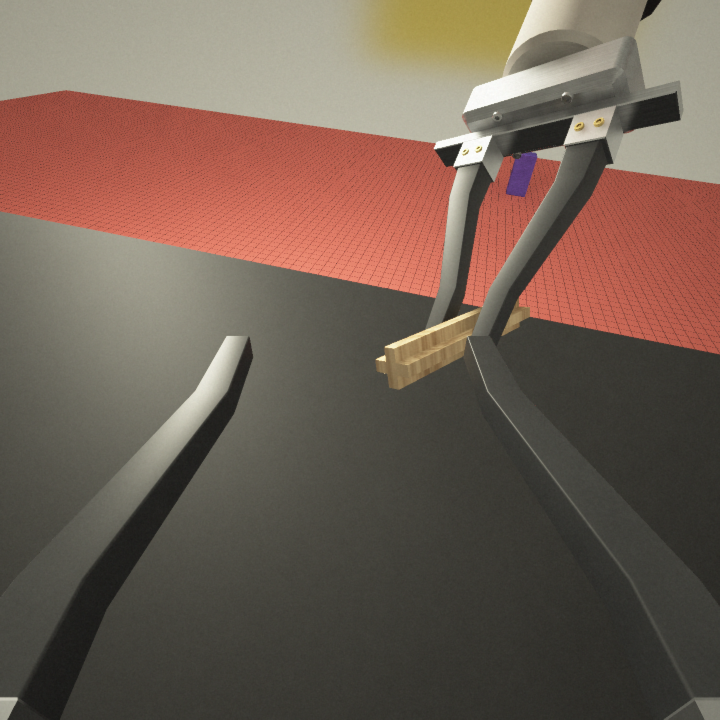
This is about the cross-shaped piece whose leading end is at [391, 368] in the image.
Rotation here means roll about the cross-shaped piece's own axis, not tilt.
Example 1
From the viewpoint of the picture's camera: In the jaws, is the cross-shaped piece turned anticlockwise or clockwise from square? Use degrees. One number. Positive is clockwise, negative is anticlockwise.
-2
